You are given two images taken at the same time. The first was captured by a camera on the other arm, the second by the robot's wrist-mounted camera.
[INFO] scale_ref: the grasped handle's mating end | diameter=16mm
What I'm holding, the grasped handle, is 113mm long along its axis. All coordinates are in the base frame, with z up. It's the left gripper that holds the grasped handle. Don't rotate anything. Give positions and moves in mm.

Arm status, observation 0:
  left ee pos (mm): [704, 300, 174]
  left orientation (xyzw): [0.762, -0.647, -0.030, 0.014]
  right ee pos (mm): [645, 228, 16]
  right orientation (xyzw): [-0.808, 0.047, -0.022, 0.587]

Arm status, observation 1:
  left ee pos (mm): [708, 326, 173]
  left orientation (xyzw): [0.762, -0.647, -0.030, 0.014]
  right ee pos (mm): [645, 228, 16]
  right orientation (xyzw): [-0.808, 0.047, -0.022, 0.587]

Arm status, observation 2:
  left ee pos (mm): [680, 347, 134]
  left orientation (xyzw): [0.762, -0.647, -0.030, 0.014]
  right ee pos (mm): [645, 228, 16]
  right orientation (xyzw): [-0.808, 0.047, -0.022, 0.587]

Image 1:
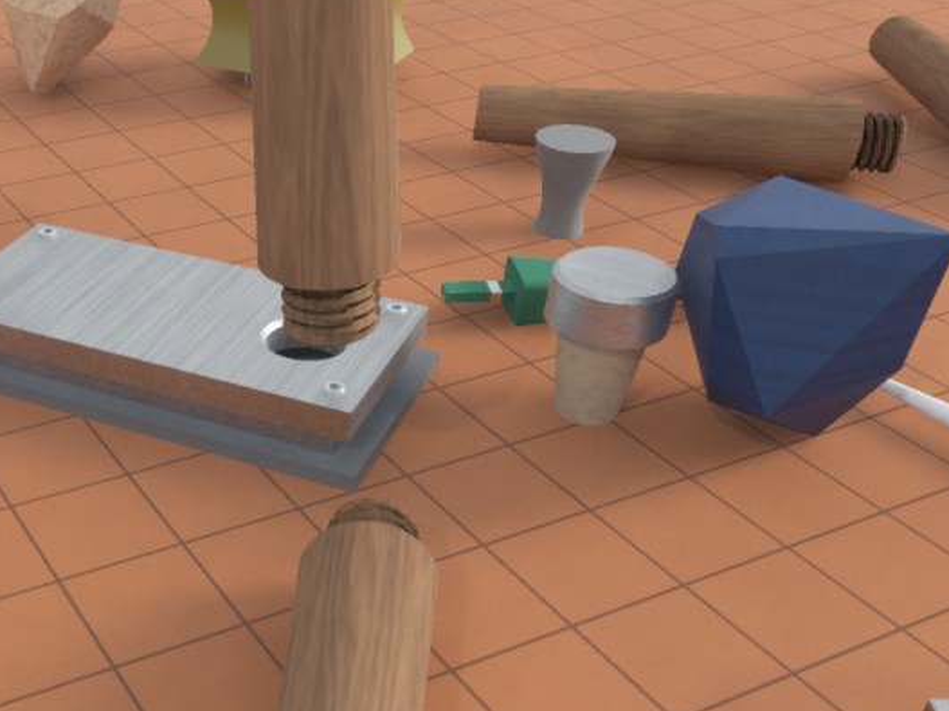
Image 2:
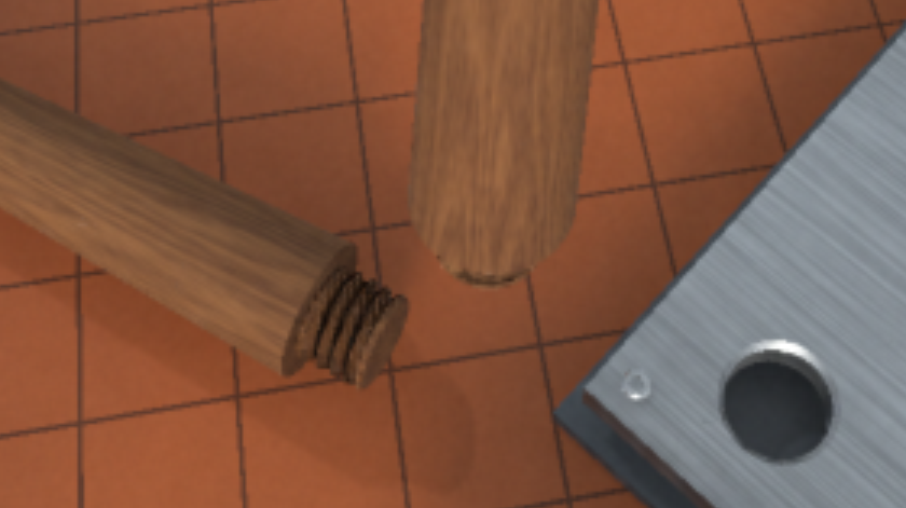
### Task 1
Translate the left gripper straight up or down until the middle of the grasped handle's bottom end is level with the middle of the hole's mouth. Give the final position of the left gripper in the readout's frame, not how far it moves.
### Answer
[680, 347, 106]

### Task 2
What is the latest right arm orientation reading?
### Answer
[-0.808, 0.047, -0.022, 0.587]
